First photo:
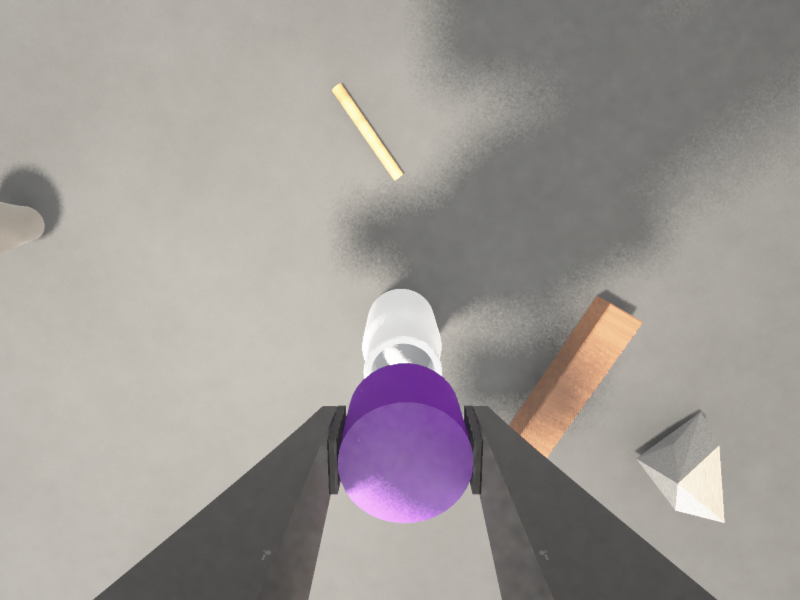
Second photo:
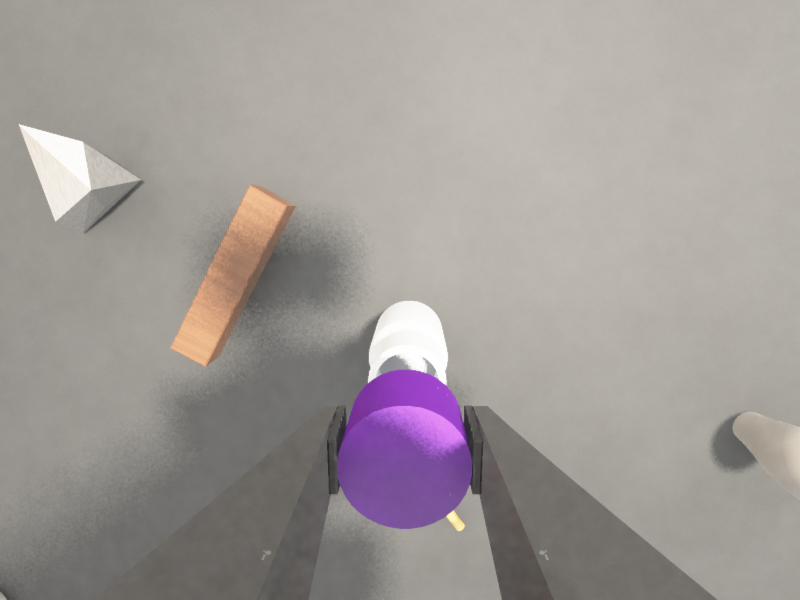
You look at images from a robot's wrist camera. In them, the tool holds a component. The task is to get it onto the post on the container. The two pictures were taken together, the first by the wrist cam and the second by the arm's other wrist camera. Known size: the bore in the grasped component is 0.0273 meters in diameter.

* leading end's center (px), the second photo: (406,421)
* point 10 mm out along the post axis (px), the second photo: (406,395)
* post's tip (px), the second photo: (407,383)
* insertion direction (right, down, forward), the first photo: [-0.02, -0.23, 0.97]
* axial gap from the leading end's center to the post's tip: 28.1 mm
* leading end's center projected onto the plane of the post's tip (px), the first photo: (402,374)
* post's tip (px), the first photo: (403,374)
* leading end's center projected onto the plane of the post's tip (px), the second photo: (407,383)
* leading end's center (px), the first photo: (404,414)
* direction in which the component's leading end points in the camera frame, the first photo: [-0.02, -0.23, 0.97]
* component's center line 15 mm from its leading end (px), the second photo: (405,449)
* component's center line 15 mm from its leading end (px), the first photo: (405,444)
